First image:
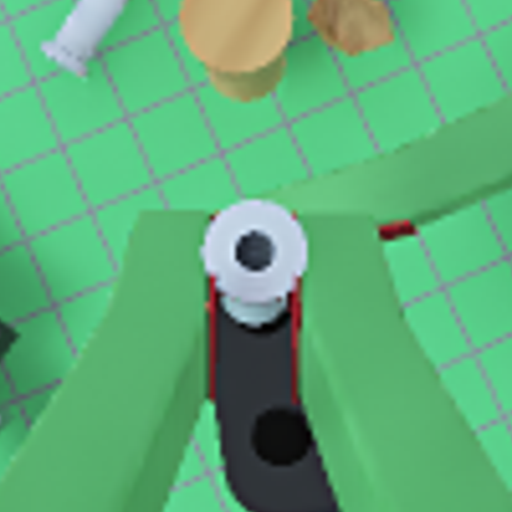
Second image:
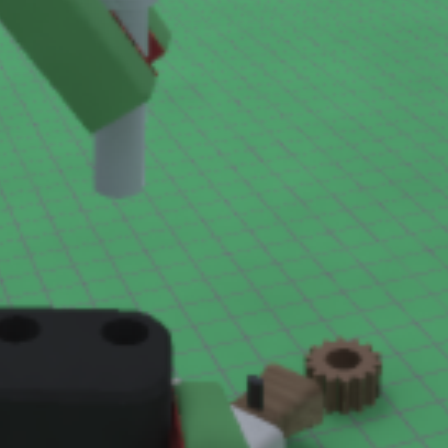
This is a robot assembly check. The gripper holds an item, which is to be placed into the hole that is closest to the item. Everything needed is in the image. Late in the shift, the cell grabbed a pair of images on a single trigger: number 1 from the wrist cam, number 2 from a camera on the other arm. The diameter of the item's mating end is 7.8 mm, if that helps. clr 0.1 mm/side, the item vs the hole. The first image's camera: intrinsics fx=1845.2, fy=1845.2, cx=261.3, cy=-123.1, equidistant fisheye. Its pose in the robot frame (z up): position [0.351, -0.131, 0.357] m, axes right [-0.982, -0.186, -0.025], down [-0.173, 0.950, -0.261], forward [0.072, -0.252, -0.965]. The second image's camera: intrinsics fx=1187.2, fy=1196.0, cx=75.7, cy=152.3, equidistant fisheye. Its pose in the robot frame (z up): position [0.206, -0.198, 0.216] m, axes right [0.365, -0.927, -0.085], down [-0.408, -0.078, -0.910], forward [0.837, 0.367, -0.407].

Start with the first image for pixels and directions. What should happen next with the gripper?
Tilt the item's back end 2.0° to the left, pivoting on its tip. Shift the item 0.0016 m toward the top of the picture. Then guide it straight in.
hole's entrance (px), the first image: [262, 305]
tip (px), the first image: [254, 292]
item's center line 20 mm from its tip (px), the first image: [255, 268]
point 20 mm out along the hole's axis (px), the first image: [257, 285]
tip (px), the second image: [118, 186]
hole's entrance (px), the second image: [124, 332]
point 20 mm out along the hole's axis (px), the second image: [127, 223]
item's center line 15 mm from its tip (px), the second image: [119, 95]
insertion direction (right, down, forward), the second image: [0.00, 0.91, 0.42]
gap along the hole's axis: 0.0262 m
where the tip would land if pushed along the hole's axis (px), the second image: [115, 330]
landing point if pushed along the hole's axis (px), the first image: [261, 317]
